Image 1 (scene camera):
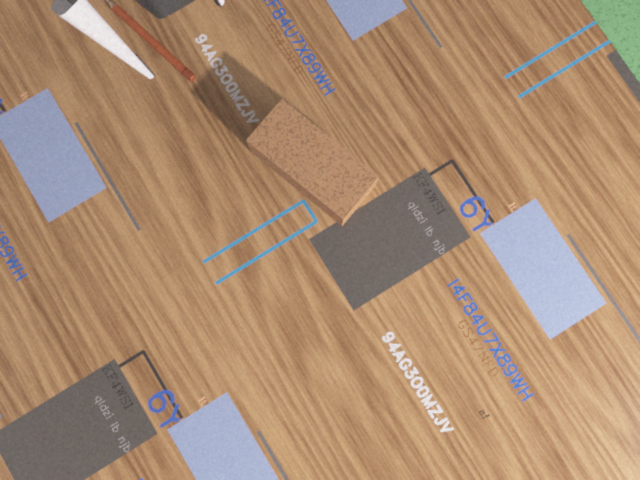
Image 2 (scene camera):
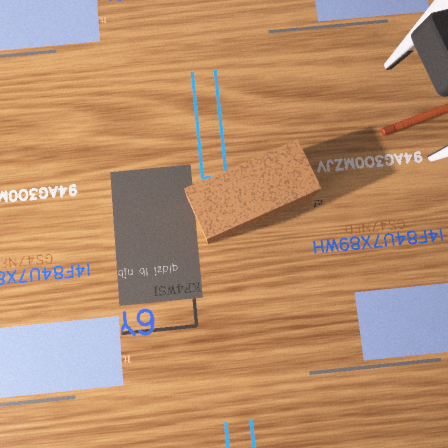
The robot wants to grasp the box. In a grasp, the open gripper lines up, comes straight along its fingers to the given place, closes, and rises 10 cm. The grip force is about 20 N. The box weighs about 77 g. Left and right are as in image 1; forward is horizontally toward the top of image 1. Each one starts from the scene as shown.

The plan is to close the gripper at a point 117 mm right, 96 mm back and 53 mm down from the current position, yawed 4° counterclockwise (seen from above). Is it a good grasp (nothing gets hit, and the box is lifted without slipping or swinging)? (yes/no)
yes

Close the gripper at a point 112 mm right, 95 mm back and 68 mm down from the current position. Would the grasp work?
Yes.

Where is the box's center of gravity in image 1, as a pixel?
(312, 163)

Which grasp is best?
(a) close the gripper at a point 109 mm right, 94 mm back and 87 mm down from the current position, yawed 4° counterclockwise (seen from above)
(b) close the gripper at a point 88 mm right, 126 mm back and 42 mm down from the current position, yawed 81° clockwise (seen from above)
(a)

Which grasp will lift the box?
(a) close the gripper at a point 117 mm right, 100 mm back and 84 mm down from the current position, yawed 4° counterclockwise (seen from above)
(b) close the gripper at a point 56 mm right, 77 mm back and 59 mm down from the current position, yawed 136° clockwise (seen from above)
(a)

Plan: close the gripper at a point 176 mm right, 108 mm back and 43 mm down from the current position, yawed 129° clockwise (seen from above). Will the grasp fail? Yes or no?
Yes

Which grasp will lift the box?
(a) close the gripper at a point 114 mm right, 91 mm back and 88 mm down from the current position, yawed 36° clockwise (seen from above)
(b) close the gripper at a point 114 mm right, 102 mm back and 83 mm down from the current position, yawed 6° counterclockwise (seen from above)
(b)

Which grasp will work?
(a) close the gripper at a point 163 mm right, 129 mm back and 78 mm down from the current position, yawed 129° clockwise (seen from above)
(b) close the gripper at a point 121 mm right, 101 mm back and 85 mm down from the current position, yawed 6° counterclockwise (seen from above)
(b)
